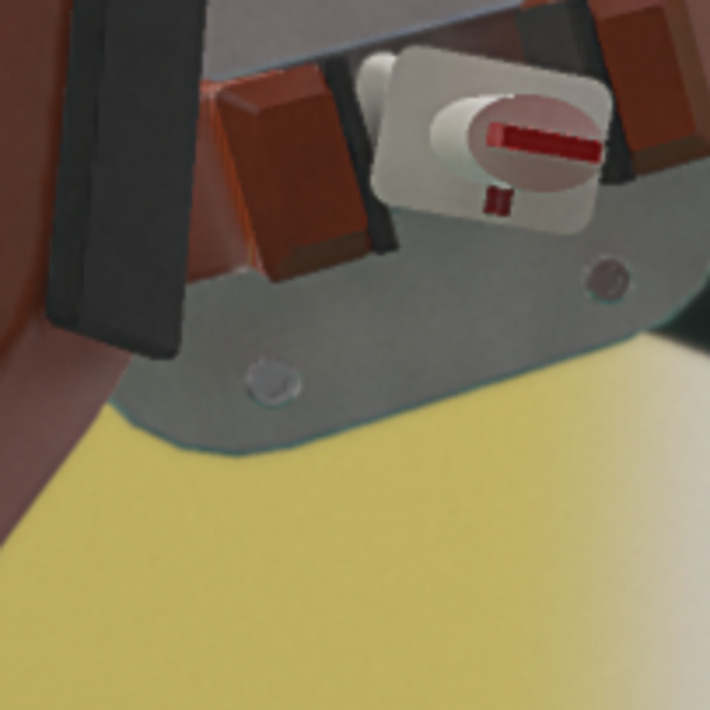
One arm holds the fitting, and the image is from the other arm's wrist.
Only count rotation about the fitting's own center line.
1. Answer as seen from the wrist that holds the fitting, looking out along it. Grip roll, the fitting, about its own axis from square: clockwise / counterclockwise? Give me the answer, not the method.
counterclockwise
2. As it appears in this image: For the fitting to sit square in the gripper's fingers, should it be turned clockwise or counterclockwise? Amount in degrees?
counterclockwise, 26 deg
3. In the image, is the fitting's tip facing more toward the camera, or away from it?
toward
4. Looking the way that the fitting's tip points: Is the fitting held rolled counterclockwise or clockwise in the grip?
counterclockwise
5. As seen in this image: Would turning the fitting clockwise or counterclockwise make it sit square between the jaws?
counterclockwise
